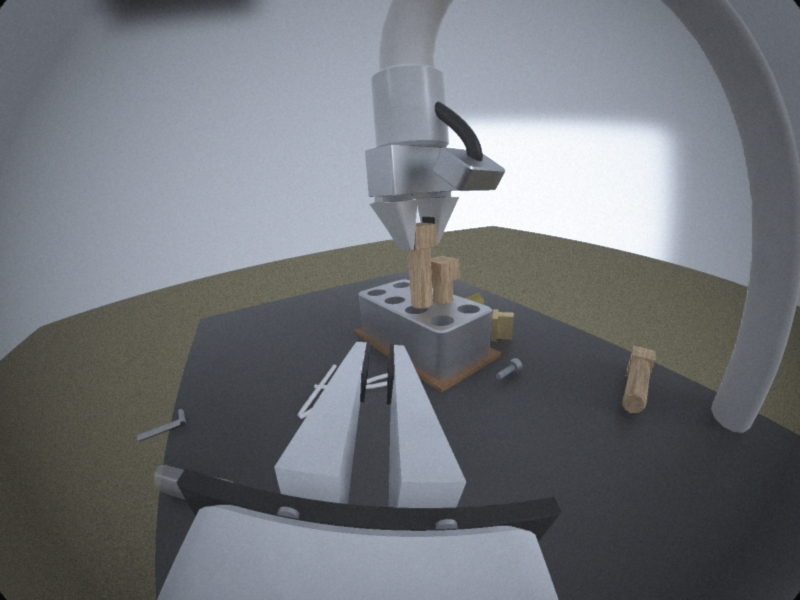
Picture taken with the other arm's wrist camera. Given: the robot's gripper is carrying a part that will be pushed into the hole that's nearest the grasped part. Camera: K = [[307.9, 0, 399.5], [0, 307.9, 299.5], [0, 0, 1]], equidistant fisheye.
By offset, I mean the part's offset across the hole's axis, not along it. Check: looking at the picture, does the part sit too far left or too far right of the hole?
Too far right

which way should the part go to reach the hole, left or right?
left
